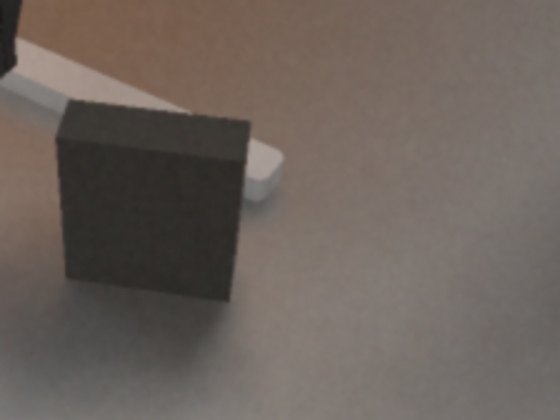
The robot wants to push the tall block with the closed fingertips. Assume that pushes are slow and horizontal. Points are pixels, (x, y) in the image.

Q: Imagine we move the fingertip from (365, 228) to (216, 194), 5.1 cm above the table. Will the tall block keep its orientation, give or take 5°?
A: Yes.

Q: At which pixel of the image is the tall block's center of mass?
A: (152, 205)
